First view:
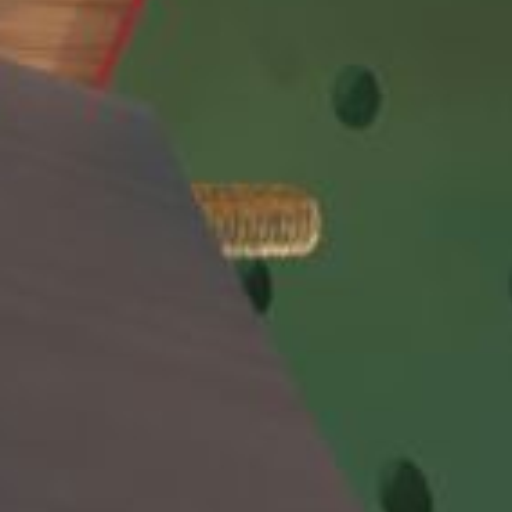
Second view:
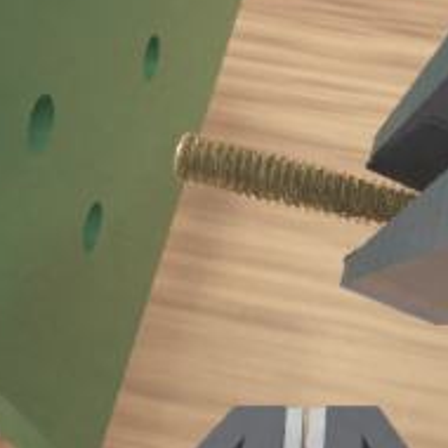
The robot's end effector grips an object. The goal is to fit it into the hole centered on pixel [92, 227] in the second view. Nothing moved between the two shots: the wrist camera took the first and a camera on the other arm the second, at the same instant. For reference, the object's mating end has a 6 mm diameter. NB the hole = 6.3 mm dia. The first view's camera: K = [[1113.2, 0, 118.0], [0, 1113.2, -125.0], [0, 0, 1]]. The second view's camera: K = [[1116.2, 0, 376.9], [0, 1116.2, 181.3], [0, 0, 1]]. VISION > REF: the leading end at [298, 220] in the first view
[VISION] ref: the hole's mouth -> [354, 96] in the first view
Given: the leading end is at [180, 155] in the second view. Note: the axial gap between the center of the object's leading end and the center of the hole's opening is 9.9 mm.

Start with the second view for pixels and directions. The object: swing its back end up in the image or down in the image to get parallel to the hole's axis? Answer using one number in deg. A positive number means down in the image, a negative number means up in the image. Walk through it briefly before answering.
Leading end at [180, 155]
20 mm back along its center line: [347, 196]
If it were straight, that would be at [348, 187]
The difference has a component of 9.0 px down in the image
At about 8.69 px/mm, that's 9.0 / 8.69 = 1.0 mm
Its back end leans asin(1.0 / 20) = 3° that way, so its leading end points up in the image
Final answer: -3

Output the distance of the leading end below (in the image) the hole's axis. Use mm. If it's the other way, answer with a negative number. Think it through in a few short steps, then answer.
Leading end at [180, 155], hole at [92, 227]
Gap along the axis ≈ 9.9 mm
Pushed straight in, it lands at [98, 140]
Its miss has a component of 86.2 px up in the image
Scale that way ≈ 8.44 px/mm
Offset = 86.2 / 8.44 = 10.2 mm
Final answer: -10.2

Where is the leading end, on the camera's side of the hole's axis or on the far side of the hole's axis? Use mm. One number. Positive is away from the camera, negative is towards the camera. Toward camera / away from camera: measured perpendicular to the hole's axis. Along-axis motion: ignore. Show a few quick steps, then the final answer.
The second view: leading end at [180, 155], hole at [92, 227]
The first view: leading end at [298, 220], hole at [354, 96]
Let g be the gap along the axis, d the offset away from the second view's camera, and s the offset downward in the second view
s ≈ -10.2 mm
In the second view it looks 8.0 mm out along the axis: 0.95 g + 0.31 d + 0.01 s = 8.0
In the first view it looks 5.3 mm out along the axis: 0.67 g + 0.72 d - 0.18 s = 5.3
Solving: g = 10.0 mm, d = -4.5 mm
Final answer: -4.5

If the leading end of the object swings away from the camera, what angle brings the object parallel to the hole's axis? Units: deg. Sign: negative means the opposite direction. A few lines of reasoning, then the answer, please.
If it were straight, the object would be seen about 76° from end-on
It's seen about 77° from end-on
Its back end leans 77 - 76 = 1° away from the camera, so its leading end points towards the camera
Final answer: +1
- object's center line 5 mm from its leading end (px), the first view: [257, 220]
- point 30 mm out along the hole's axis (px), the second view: [336, 274]
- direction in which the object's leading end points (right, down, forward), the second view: [-0.97, -0.23, 0.06]
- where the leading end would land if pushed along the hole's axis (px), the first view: [373, 215]

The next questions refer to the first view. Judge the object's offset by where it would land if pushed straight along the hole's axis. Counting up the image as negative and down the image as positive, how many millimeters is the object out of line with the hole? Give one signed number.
+11.1 mm

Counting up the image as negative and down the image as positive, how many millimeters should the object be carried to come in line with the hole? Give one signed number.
-11.1 mm
